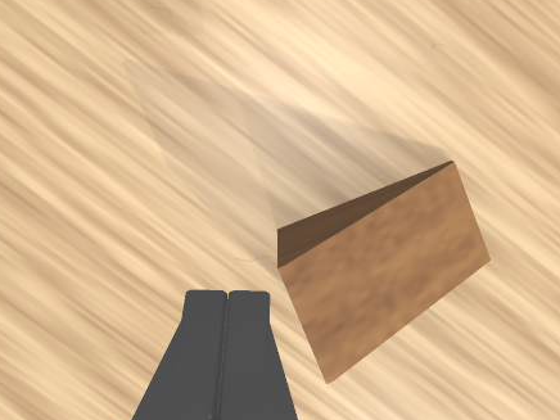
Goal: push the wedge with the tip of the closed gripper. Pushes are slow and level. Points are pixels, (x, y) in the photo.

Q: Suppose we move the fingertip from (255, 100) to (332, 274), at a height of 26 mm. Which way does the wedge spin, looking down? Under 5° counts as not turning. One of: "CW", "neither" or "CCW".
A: CCW

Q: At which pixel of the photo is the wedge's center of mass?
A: (364, 266)

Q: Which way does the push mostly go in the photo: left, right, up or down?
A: down
